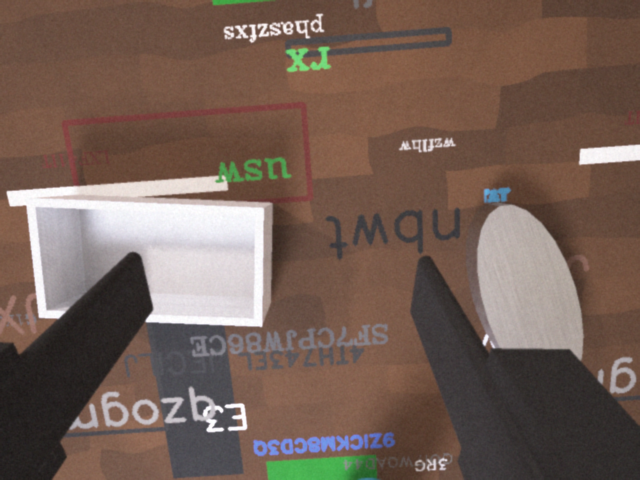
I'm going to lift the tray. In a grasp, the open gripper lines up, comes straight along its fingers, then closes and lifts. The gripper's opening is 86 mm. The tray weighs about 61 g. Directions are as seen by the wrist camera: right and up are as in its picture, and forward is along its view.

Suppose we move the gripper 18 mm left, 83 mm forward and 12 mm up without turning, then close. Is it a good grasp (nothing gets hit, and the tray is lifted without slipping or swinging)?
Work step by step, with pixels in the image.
Open fingertips: [190, 242] and [342, 244]
Their height above the table: 17 mm
Way in: clear.
The fingers overlap it by 22 mm from their tips.
Width at the pads: 4 mm
Once gripped, the pads press on it head-on.
Weight: about 61 g
Center of mass: [166, 254]
The pads can hold that.
Answer: Yes.

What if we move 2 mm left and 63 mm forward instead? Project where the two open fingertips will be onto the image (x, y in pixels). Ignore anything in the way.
[205, 266] and [375, 269]

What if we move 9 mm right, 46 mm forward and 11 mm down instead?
[218, 292] and [405, 295]

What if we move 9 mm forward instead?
[161, 278] and [406, 281]

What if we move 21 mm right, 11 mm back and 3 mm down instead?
[201, 296] and [492, 299]

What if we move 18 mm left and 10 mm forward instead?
[110, 278] and [353, 281]

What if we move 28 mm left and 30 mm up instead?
[63, 189] and [327, 193]
